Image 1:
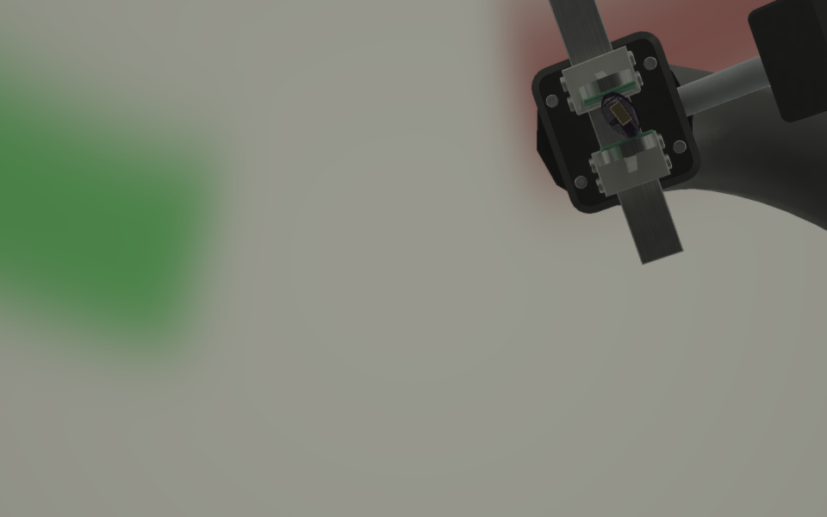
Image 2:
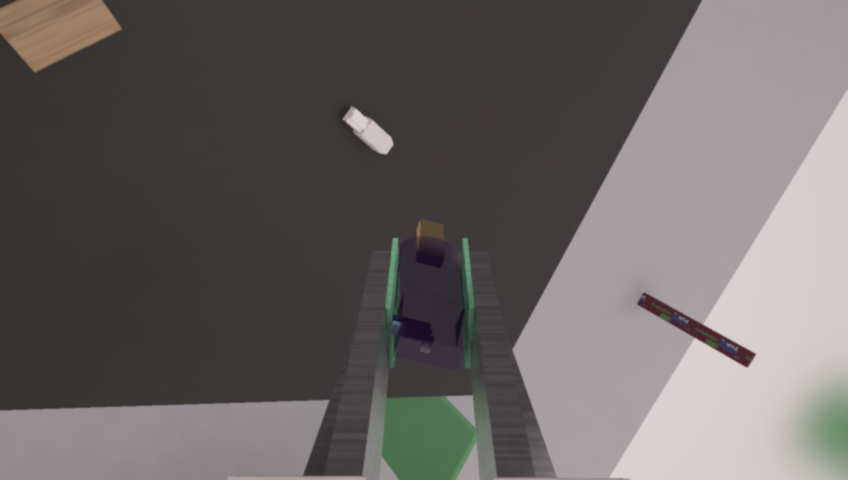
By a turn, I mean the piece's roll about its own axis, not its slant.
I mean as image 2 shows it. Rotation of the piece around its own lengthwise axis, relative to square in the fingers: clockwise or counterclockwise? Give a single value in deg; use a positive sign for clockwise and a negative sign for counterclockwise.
16.5
